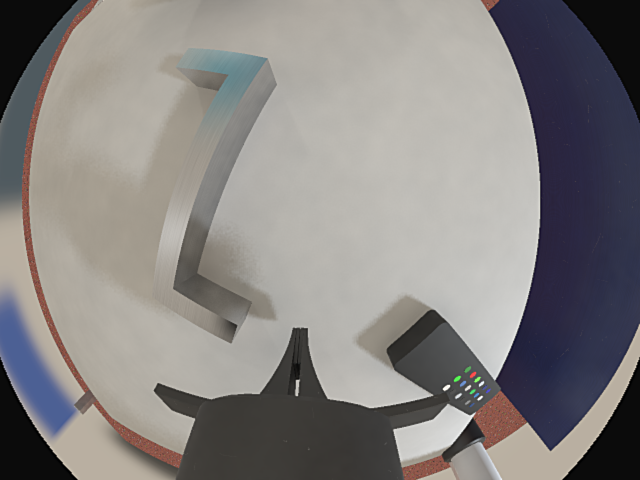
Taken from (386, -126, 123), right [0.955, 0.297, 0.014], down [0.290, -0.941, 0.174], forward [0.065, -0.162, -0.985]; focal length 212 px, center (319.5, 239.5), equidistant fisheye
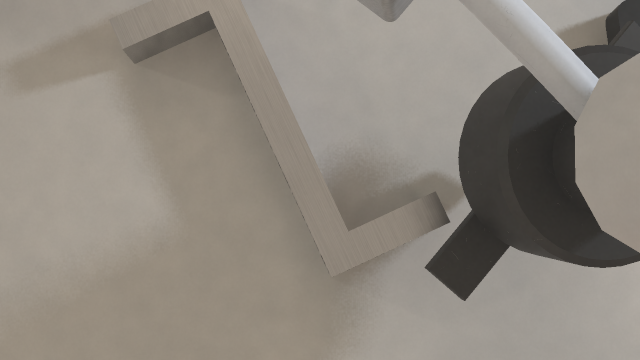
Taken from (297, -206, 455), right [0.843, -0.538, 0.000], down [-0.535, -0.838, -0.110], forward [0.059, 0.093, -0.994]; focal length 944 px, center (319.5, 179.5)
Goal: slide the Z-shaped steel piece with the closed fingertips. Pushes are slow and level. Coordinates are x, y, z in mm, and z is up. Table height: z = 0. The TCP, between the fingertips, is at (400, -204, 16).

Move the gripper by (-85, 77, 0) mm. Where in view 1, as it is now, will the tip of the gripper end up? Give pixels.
(196, 170)

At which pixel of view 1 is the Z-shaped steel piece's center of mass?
(202, 183)

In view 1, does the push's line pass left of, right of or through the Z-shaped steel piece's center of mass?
Through it

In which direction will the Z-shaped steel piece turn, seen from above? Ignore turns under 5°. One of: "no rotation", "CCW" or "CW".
no rotation
